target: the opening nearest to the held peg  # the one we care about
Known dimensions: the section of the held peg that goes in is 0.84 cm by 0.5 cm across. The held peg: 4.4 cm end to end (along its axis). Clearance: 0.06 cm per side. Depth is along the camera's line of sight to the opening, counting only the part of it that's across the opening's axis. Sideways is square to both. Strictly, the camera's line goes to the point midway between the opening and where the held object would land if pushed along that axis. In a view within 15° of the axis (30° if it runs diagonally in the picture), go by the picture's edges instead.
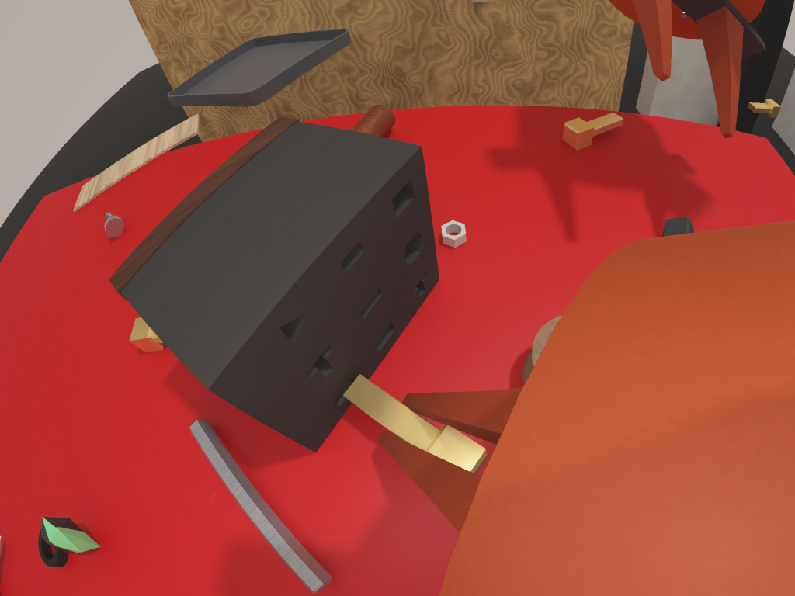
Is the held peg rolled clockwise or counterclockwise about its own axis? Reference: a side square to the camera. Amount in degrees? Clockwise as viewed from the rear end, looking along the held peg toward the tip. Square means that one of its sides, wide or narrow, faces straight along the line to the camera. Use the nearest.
Clockwise, 3°

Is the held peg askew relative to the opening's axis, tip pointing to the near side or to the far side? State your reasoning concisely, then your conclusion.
If it were straight, the held peg would be seen about 66° from end-on
It's seen about 63° from end-on
Its rear end leans 66 - 63 = 3° to the near side, so its tip points to the far side
Answer: Far side

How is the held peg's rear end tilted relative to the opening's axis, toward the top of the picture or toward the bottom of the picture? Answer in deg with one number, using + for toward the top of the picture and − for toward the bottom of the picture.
-4

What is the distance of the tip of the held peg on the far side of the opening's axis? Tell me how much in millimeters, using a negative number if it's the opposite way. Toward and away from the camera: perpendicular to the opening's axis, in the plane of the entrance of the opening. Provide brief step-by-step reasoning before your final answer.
Tip at (354, 387), opening at (345, 392)
Gap along the axis ≈ 3.1 mm
Pushed straight in, it lands at (346, 382)
Its miss has a component of 4.6 px to the near side
Scale that way ≈ 1.35 px/mm
Offset = 4.6 / 1.35 = 3.4 mm
Answer: -3.4
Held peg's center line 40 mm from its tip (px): (463, 463)
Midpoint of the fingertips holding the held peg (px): (396, 420)
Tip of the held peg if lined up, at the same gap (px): (353, 397)
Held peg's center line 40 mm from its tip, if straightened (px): (470, 455)
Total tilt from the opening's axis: 5°
